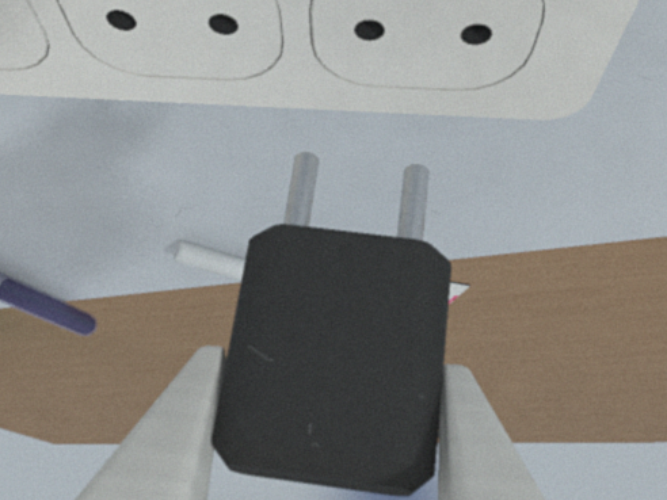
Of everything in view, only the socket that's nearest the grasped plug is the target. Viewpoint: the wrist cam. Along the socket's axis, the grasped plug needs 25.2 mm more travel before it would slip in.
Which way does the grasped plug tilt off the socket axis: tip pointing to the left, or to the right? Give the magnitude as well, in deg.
right, 3.1°

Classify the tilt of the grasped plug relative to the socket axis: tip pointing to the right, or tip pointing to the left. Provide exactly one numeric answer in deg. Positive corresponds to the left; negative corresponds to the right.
-3.1

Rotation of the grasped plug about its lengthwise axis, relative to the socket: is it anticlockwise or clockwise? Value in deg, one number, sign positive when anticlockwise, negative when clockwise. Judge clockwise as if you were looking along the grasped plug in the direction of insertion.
-1.1

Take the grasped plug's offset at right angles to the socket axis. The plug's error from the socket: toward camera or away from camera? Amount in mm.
Away from camera, 3.7 mm.

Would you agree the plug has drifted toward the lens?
No

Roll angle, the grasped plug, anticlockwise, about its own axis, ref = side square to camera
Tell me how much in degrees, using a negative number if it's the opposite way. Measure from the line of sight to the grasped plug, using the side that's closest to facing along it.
1.7

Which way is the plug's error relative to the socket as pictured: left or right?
Left
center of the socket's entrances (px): [422, 32]
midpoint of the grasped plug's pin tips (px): [361, 162]
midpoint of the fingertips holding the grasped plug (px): [332, 363]
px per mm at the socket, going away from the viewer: 3.9
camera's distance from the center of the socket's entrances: 14.6 cm
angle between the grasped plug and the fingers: 13.8°
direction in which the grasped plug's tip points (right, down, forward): [0.14, -0.92, 0.36]
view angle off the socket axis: 49.1°
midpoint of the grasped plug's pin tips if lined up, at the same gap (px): [417, 153]
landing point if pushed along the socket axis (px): [370, 45]
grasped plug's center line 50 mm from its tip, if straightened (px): [341, 453]
